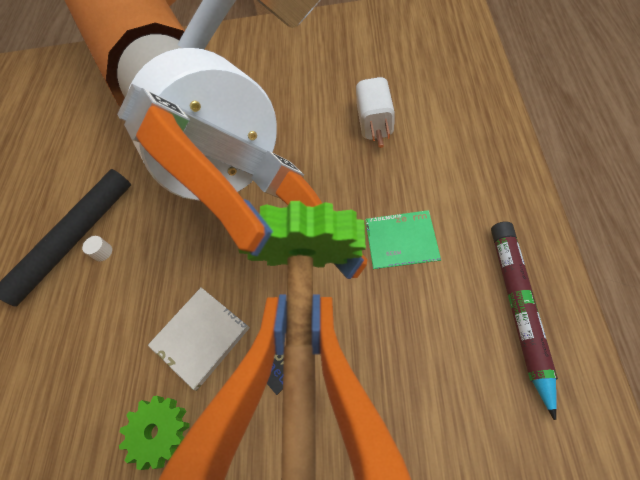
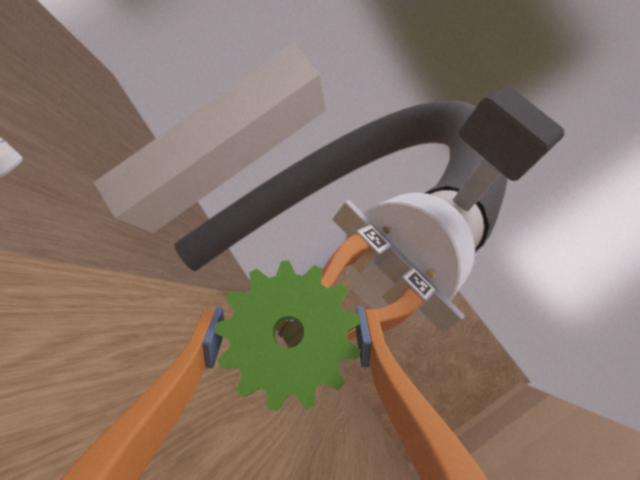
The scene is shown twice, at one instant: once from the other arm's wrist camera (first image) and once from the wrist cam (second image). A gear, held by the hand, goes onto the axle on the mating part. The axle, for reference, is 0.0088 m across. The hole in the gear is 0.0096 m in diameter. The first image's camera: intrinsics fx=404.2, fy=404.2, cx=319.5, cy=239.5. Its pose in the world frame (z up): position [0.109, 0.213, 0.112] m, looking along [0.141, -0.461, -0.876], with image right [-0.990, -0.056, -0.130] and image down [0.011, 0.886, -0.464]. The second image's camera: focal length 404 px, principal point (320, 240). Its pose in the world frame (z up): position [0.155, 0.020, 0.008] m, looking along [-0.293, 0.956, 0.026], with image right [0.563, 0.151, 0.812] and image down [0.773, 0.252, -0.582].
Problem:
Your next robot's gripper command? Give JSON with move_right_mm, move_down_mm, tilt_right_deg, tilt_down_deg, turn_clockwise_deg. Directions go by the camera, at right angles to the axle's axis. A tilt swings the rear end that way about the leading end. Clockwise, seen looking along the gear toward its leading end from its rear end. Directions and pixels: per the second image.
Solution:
{"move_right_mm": 1.7, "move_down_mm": -0.5, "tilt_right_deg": 0, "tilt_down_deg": -1, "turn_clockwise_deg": 0}
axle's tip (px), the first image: (300, 259)
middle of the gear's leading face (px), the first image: (302, 252)
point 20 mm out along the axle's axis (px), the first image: (300, 205)
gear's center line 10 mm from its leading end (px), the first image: (302, 225)
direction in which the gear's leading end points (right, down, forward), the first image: [0.01, 0.95, -0.32]
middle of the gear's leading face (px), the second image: (290, 334)
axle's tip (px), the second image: (295, 333)
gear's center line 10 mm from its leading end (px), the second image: (288, 331)
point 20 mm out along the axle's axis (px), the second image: (293, 326)
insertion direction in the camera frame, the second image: [-0.02, 0.32, 0.95]
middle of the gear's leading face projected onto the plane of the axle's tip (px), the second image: (290, 335)
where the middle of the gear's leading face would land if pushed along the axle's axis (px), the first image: (302, 260)

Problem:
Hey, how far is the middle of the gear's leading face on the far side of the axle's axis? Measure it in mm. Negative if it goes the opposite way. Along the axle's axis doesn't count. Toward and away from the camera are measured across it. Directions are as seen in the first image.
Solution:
1.6

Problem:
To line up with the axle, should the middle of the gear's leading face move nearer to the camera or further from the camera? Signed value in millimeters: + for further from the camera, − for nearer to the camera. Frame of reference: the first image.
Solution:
-1.6
